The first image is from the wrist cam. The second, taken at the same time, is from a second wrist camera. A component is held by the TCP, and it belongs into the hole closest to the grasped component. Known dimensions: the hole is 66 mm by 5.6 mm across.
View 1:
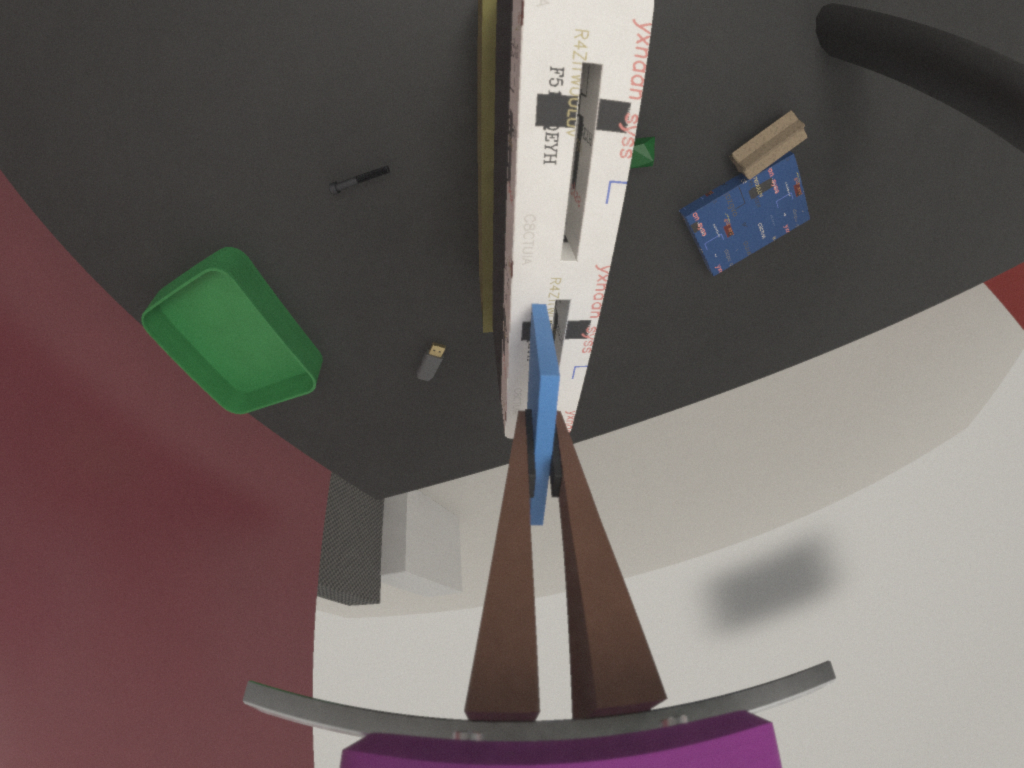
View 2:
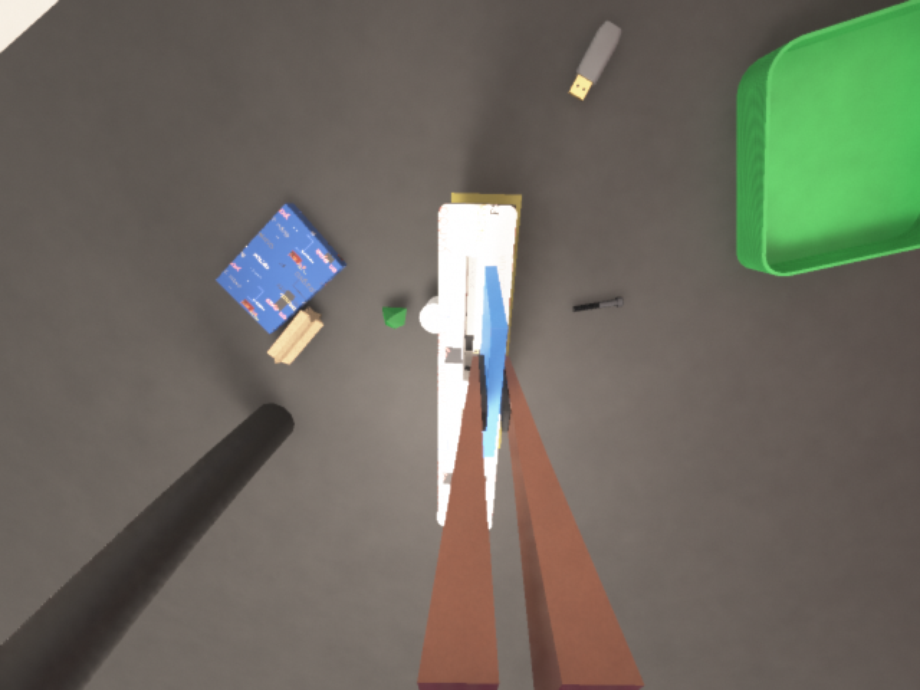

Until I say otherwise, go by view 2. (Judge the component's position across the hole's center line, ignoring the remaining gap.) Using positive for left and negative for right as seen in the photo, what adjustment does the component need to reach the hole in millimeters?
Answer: +9.0 mm
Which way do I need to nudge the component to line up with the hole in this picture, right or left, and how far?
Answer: Left, 9.0 mm
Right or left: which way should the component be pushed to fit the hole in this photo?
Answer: It should be pushed to the left.
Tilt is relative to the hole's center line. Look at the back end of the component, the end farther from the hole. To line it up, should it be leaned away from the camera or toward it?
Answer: Toward it
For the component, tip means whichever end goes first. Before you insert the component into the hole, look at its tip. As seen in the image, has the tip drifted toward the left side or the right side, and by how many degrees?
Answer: The left side, 7 degrees
